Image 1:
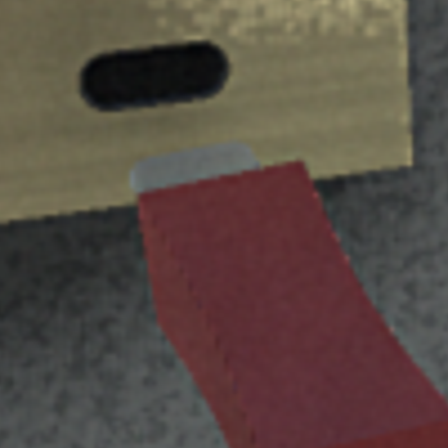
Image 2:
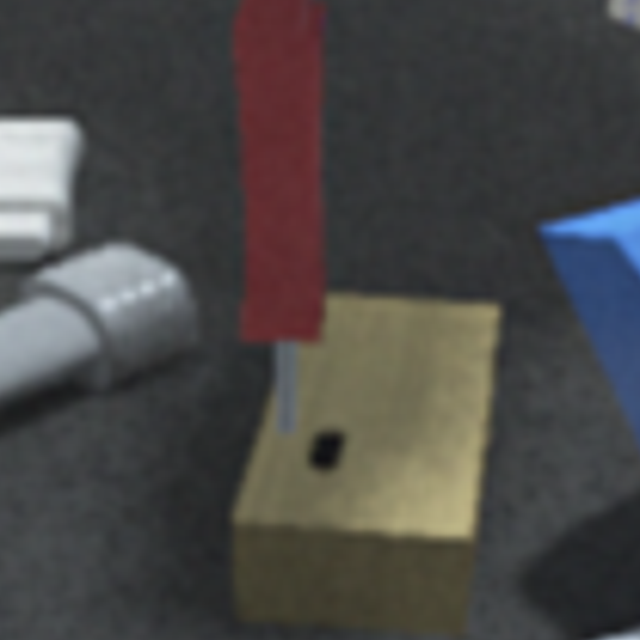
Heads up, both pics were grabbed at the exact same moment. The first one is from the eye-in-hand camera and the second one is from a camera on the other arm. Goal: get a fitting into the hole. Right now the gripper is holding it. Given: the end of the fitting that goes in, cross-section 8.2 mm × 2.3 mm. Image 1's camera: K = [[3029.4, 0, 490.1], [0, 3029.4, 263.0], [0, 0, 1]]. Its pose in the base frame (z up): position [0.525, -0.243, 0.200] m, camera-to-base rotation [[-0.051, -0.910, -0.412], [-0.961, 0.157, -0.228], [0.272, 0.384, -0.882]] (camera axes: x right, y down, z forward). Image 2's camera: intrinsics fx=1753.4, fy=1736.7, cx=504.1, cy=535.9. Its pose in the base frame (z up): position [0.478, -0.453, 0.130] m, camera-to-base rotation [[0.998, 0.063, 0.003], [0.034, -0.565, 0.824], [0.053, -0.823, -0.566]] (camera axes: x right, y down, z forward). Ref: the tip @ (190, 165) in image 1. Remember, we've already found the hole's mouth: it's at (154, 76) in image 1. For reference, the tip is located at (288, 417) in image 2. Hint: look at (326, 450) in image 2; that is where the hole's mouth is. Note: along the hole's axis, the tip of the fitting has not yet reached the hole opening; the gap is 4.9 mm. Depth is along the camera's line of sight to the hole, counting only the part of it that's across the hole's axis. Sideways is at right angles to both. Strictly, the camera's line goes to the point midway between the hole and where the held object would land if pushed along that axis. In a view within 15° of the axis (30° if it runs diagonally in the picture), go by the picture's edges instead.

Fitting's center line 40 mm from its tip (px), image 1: (330, 434)
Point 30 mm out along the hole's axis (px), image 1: (246, 251)
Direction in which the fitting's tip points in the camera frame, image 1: [-0.27, -0.38, 0.88]
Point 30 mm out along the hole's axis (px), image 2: (325, 228)
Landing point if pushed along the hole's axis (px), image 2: (288, 452)
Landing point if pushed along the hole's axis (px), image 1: (176, 138)
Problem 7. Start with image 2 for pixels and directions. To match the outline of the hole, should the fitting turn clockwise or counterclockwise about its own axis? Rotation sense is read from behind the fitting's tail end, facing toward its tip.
Clockwise
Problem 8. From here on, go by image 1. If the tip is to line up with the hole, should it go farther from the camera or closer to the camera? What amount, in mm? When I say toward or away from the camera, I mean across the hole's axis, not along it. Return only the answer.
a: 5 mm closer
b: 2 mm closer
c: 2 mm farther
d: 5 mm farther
a
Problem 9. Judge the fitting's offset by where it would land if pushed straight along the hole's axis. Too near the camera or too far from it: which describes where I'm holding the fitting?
Too far from it.
